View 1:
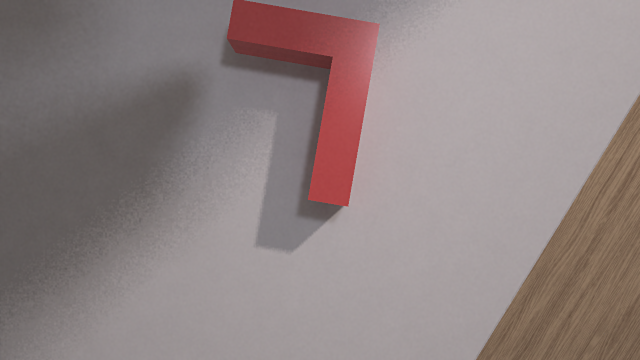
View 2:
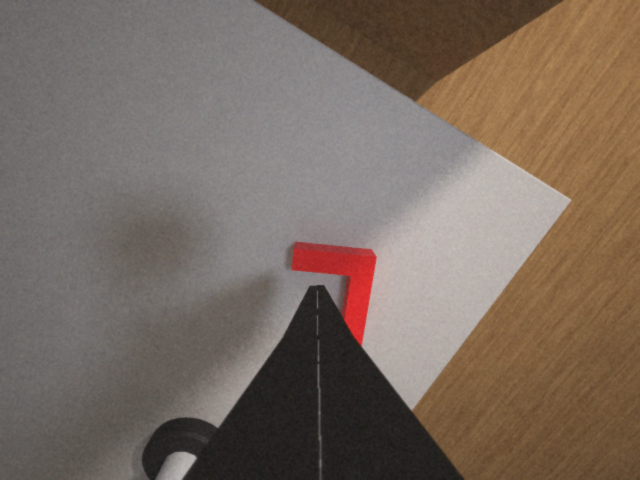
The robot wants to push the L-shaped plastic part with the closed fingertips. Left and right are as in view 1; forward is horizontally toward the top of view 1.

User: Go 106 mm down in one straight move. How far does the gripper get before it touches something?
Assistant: About 91 mm
